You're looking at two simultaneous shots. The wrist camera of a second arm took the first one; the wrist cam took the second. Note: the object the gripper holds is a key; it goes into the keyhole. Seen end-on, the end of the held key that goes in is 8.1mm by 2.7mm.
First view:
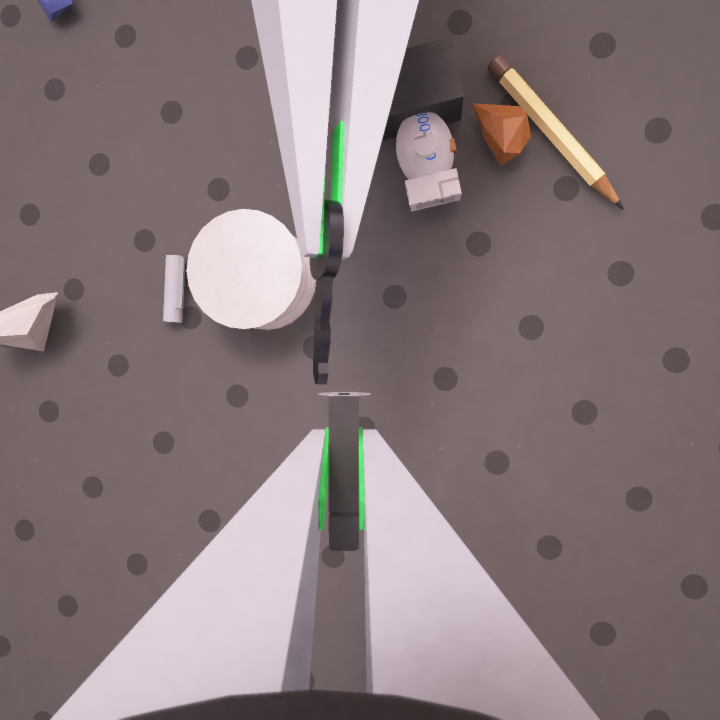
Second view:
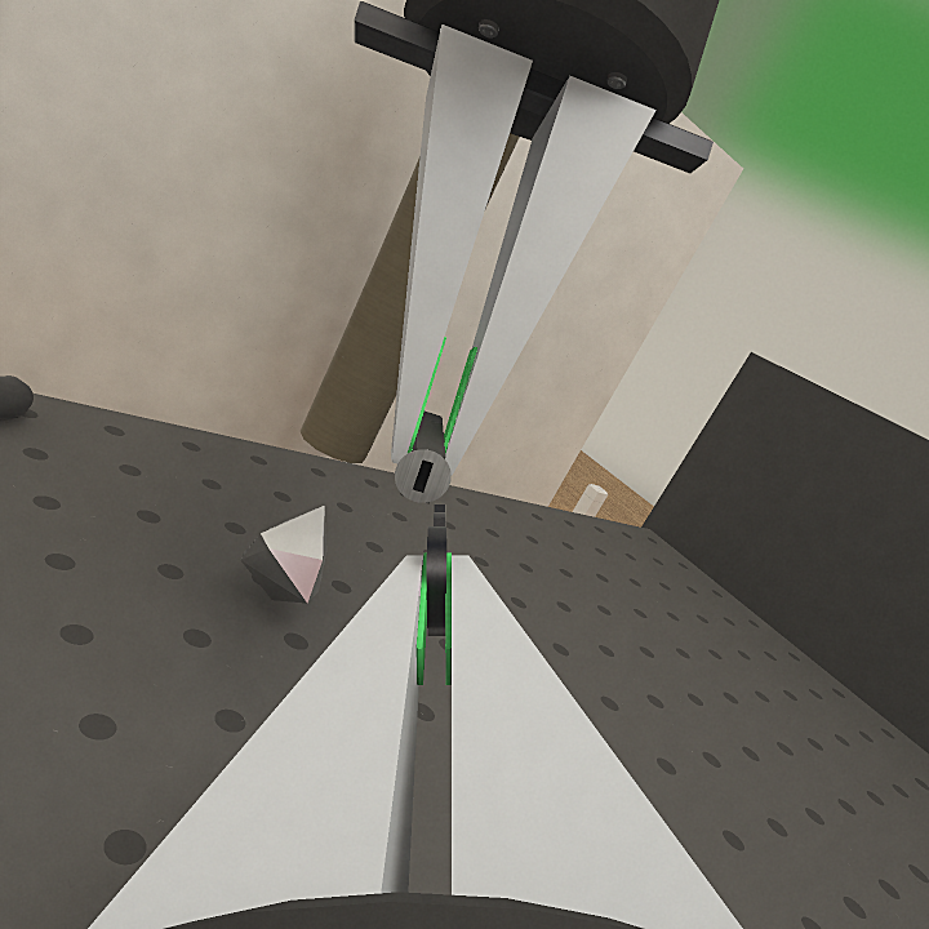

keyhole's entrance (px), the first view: (344, 394)
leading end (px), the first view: (320, 384)
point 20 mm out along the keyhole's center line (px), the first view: (344, 317)
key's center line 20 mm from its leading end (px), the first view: (323, 310)
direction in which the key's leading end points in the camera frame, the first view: [-0.03, 1.00, 0.02]
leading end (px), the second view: (440, 508)
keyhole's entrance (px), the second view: (422, 476)
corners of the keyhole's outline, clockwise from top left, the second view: (422, 459), (433, 463), (423, 493), (412, 489)
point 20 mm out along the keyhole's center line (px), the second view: (422, 506)
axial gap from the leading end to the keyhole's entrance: 2.3 mm
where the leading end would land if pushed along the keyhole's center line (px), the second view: (439, 504)
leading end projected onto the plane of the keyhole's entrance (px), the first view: (320, 392)
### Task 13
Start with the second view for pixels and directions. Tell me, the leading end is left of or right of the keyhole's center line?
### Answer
right
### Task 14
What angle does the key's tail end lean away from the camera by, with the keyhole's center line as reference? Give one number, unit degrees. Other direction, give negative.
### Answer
0
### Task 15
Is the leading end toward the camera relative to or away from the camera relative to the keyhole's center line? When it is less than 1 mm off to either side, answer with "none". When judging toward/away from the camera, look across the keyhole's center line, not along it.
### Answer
away
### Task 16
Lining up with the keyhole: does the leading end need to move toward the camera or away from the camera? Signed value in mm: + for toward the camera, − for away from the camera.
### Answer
+7.8
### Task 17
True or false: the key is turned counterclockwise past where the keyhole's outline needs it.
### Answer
True
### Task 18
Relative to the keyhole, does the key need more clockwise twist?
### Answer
Yes.
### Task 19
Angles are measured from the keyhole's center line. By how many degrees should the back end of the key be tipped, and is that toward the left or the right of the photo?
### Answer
2°, toward the right.
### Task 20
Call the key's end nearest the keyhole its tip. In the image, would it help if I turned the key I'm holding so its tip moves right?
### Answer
No
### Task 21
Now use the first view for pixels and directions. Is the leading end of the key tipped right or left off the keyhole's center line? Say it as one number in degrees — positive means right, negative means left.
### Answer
-2
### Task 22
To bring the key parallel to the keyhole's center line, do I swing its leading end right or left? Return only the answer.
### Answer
right
